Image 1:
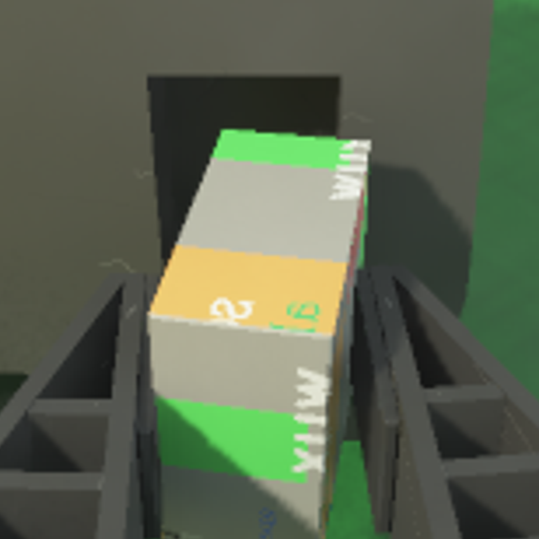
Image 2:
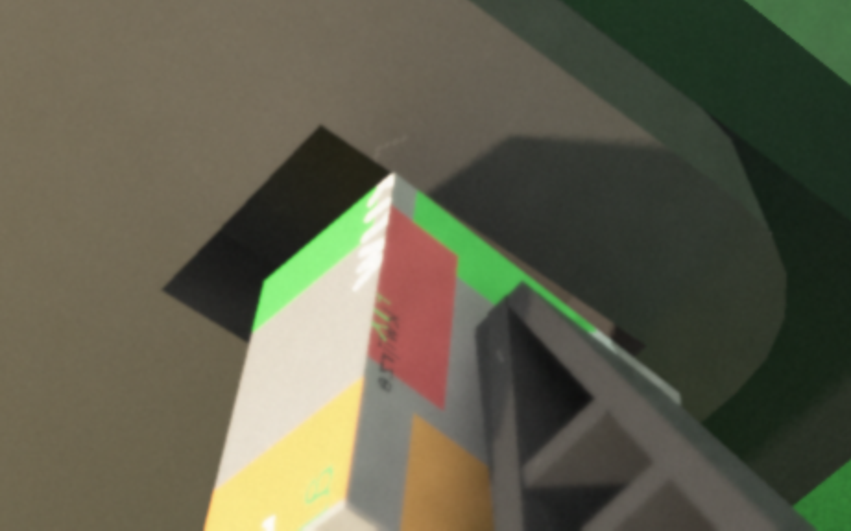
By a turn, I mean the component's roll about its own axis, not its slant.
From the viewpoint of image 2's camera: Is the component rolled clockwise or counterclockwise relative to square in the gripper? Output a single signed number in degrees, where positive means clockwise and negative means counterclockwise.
0.8

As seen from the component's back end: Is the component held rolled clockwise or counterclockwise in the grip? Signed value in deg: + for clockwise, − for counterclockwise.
0.8

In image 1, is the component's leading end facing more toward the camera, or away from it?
away

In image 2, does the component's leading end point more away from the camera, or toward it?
away
